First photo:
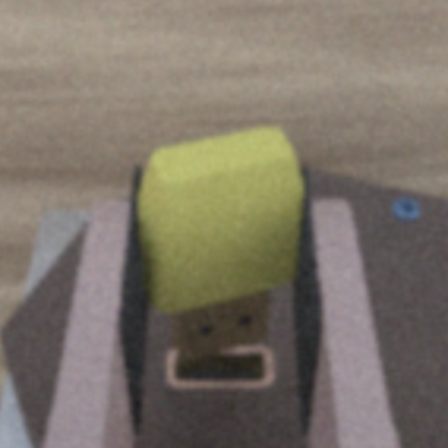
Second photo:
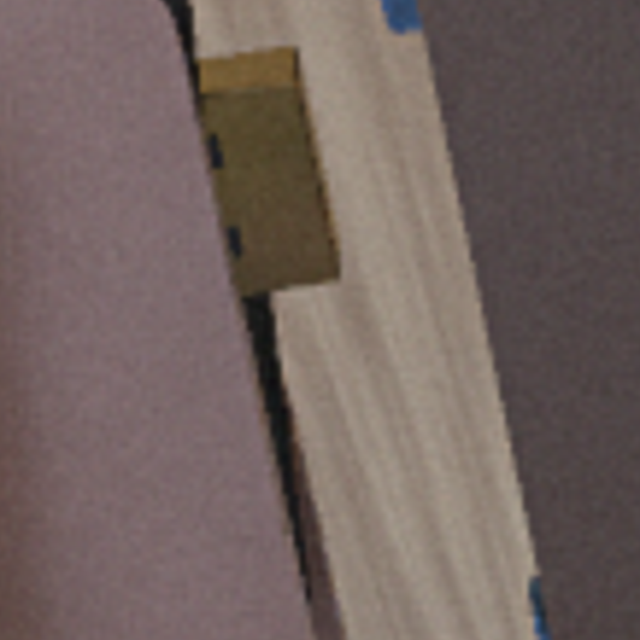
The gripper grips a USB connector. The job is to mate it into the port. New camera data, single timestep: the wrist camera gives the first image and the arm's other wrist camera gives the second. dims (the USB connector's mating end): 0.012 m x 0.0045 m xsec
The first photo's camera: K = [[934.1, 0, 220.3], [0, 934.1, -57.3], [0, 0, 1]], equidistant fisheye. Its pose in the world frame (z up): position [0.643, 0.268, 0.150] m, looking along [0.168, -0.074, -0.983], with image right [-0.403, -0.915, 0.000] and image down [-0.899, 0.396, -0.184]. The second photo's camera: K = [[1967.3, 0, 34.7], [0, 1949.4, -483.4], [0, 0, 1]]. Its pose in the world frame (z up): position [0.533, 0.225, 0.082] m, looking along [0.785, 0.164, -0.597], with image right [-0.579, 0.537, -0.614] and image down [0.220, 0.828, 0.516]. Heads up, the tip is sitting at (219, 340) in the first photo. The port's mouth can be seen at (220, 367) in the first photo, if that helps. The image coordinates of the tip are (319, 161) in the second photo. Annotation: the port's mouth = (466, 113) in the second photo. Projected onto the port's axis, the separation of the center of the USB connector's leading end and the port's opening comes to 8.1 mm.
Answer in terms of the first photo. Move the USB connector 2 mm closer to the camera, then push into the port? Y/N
No. That move goes the wrong way. Twist the USB connector 20 deg clockwise, as seen from its rear end. Move the USB connector 2 mm farther from the camera. Then push it straight in.
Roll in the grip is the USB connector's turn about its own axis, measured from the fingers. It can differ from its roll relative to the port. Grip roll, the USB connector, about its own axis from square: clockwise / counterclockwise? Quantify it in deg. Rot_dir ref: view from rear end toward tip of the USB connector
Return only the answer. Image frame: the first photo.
20 deg counterclockwise
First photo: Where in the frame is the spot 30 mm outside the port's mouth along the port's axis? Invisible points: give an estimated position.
(220, 211)
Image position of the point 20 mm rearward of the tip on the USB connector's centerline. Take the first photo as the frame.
(220, 235)
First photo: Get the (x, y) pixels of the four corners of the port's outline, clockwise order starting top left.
(174, 352), (265, 352), (266, 381), (173, 381)
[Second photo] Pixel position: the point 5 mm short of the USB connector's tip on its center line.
(228, 175)
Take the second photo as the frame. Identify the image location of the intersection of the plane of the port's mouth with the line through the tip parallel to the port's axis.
(471, 140)
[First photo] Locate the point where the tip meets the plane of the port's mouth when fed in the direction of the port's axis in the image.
(219, 377)
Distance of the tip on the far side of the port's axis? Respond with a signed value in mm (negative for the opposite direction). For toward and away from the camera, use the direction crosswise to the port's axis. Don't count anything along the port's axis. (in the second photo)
-1
